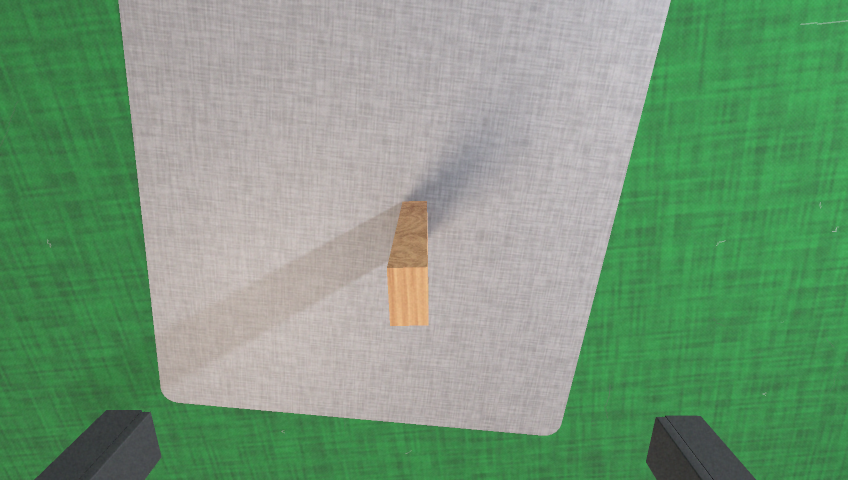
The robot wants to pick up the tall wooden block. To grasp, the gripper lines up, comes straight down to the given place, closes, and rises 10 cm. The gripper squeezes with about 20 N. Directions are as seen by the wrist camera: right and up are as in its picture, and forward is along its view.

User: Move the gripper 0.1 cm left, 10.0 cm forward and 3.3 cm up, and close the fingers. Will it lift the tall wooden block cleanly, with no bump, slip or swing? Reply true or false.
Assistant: true

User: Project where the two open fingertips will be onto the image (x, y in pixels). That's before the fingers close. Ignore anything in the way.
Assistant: [301, 249] and [520, 251]

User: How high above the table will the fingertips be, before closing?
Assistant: 4.3 cm
